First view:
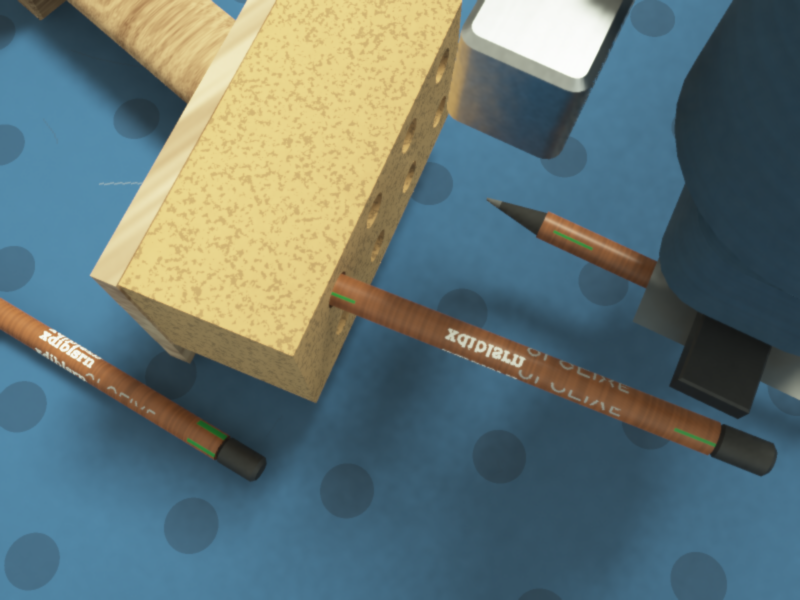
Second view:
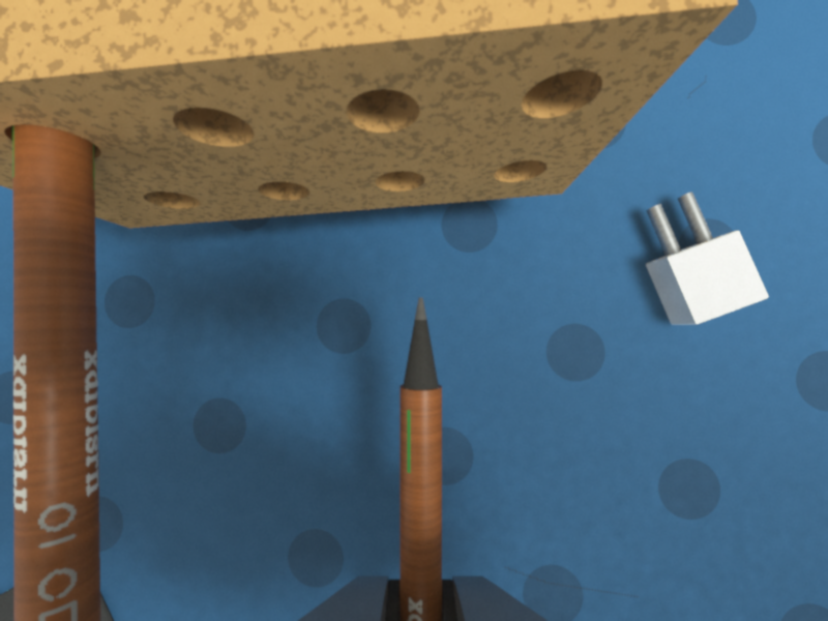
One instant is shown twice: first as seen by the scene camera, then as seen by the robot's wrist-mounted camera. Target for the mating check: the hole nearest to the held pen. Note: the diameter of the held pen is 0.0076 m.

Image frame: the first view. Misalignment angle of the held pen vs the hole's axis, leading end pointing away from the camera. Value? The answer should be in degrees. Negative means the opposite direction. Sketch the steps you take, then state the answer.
If it were straight, the held pen would be seen about 85° from end-on
It's seen about 86° from end-on
Its tail end leans 86 - 85 = 1° further from the camera, so its leading end points nearer to the camera
Answer: -1

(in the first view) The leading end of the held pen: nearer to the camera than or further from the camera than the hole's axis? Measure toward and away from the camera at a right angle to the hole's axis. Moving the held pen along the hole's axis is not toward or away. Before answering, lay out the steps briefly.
The first view: leading end at (486, 198), hole at (409, 176)
The second view: leading end at (420, 297), hole at (400, 181)
Let g be the gap along the axis, d the offset away from the first view's camera, and s the offset downward in the first view
s ≈ -1.6 mm
In the first view it looks 21.2 mm out along the axis: 0.98 g + 0.18 d = 21.2
In the second view it looks 2.5 mm across the axis (right is positive): 0.5 d - 0.87 s = 2.5
Solving: g = 21.2 mm, d = 2.2 mm
Answer: further

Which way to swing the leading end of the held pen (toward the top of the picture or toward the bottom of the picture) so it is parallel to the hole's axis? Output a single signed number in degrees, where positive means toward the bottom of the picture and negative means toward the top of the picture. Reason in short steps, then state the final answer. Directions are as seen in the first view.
Leading end at (486, 198)
30 mm back along its center line: (590, 246)
If it were straight, that would be at (594, 238)
The difference has a component of 9.0 px toward the bottom of the picture
At about 3.87 px/mm, that's 9.0 / 3.87 = 2.3 mm
Its tail end leans asin(2.3 / 30) = 4° that way, so its leading end points toward the top of the picture
Answer: 4
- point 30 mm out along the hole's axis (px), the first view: (515, 216)
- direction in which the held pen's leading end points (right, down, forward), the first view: [-0.90, -0.43, 0.11]
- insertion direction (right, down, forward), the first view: [-0.92, -0.36, 0.14]
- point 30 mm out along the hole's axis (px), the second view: (410, 347)
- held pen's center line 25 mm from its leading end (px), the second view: (420, 435)
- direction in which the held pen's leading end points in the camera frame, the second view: [0.00, -1.00, 0.00]
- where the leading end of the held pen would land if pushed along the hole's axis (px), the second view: (413, 183)
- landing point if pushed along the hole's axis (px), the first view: (413, 171)

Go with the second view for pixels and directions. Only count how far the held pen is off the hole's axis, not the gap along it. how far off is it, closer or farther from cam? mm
farther, 1.1 mm

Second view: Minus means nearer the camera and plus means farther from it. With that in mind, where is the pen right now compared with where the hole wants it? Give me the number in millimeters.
+1.1 mm
